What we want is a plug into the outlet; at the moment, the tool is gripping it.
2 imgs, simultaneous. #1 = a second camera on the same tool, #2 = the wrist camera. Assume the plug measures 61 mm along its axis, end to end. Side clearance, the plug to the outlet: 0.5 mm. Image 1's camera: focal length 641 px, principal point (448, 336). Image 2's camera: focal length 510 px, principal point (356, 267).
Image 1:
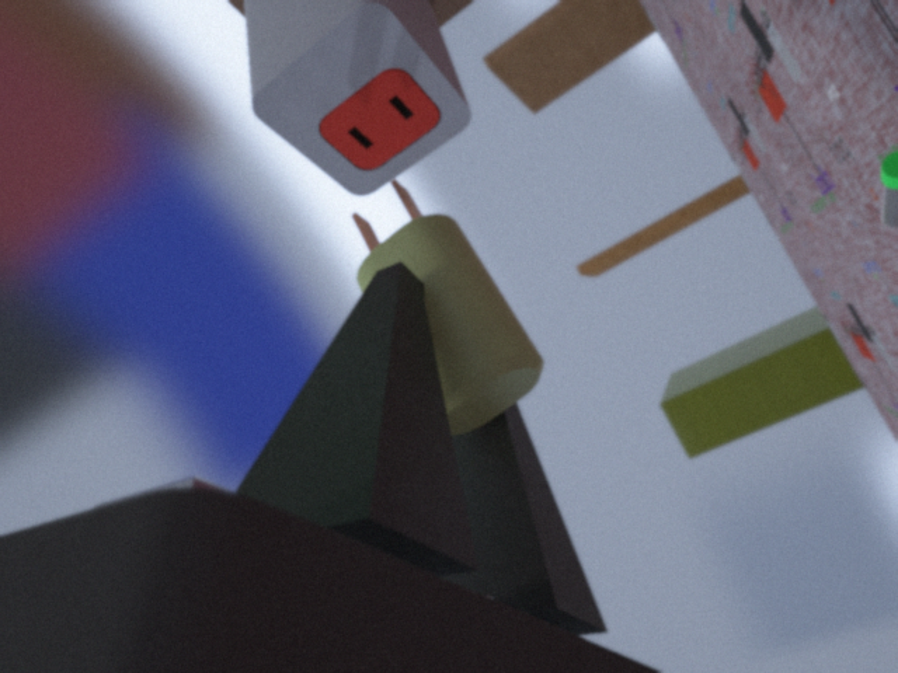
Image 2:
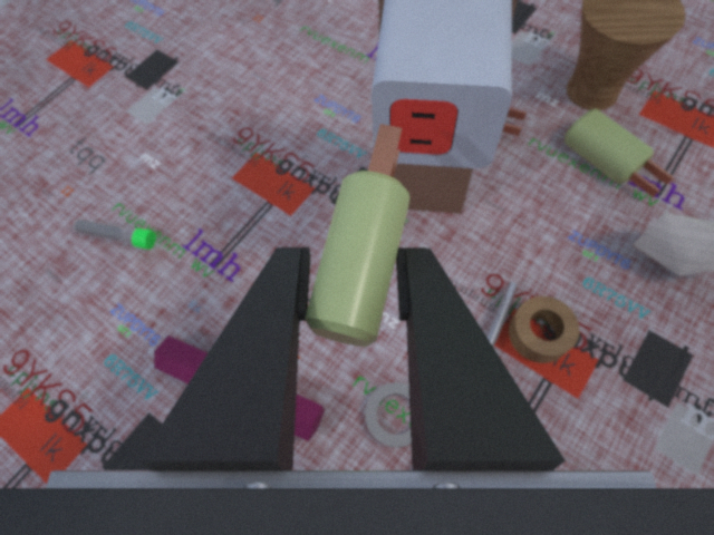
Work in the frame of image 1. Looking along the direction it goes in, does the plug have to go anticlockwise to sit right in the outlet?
Yes
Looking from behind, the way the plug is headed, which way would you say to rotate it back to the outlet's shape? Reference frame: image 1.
Counterclockwise.
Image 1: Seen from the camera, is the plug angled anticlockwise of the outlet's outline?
No
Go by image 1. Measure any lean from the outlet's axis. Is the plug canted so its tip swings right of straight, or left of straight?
Left
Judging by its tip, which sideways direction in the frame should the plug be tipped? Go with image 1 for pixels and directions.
Right
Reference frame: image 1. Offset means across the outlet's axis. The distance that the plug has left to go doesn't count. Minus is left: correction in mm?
5 mm
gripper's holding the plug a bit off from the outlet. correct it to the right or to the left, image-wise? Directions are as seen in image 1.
to the right
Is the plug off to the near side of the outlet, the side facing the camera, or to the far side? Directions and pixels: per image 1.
far
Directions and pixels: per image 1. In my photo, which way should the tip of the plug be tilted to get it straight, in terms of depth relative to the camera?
Away from the camera
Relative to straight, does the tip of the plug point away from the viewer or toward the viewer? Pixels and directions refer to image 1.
toward
